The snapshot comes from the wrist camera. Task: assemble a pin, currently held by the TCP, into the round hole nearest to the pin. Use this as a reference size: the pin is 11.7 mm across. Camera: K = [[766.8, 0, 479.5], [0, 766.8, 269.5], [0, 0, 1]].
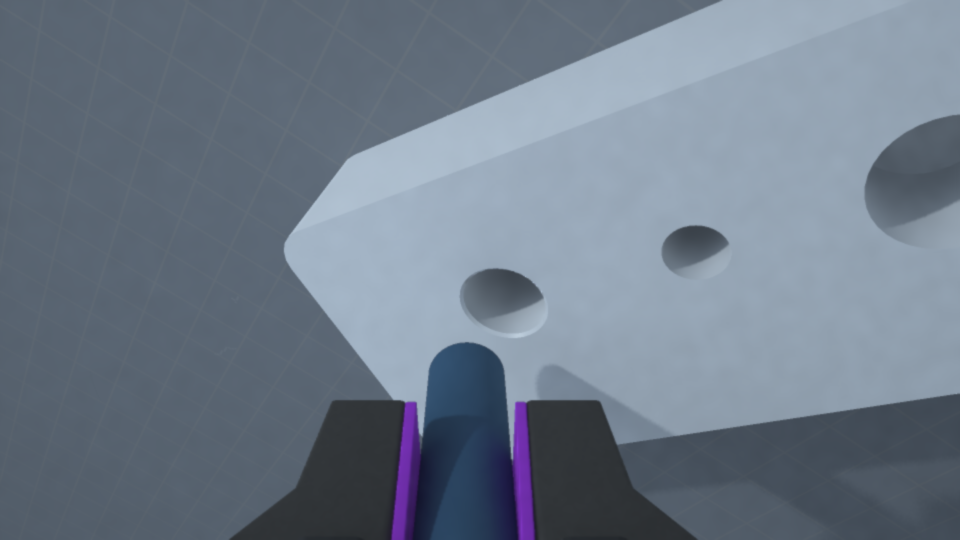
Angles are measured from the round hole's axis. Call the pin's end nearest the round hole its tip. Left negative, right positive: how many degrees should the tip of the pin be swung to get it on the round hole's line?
10.3°
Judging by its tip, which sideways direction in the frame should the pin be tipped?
Right
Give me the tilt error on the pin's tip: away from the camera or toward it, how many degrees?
Away from the camera, 19.5°
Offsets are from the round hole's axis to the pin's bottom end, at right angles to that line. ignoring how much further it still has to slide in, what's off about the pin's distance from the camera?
it's too far
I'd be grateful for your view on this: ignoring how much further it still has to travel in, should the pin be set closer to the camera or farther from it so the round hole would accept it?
closer
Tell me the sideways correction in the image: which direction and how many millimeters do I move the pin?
Right, 2 mm
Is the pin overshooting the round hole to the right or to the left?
left
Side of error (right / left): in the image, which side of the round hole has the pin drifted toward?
Left
